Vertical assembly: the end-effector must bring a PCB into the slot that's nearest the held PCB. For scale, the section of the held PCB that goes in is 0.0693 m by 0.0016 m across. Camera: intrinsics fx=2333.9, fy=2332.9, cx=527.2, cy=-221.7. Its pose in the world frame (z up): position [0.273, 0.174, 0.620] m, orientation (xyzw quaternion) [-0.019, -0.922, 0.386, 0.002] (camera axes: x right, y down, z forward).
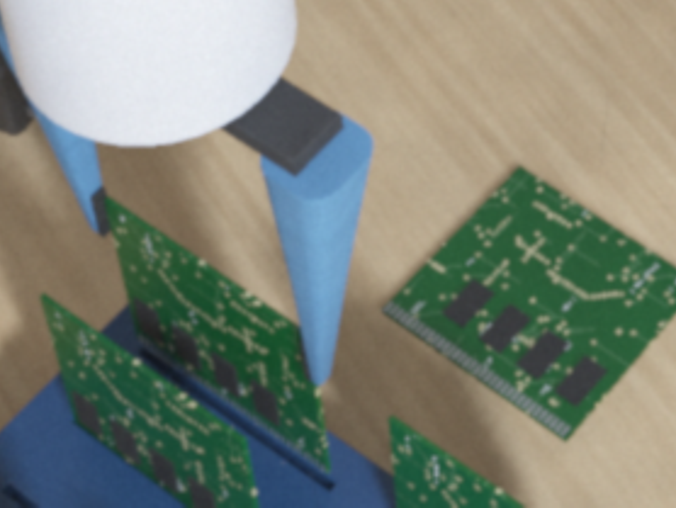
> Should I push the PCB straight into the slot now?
Yes. It's lined up and straight, so guide it straight in.

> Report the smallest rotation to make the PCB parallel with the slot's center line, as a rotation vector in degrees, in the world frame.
[0, 0, 0]

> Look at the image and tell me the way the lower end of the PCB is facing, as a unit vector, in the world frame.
[0.00, 0.00, -1.00]

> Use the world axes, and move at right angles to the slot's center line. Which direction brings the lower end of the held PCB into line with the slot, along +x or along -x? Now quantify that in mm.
0 mm

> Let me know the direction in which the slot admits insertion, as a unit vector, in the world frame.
[0.00, 0.00, -1.00]

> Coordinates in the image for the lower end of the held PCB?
[231, 403]

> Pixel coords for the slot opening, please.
[234, 415]

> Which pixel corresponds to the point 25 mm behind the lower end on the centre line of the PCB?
[222, 353]

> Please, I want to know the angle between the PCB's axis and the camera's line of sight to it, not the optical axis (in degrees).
31

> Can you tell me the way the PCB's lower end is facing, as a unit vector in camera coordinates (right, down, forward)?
[0.01, 0.71, 0.70]

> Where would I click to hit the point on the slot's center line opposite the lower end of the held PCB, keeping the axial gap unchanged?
[231, 403]

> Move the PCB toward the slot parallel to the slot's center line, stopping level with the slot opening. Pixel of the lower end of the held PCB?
[234, 415]
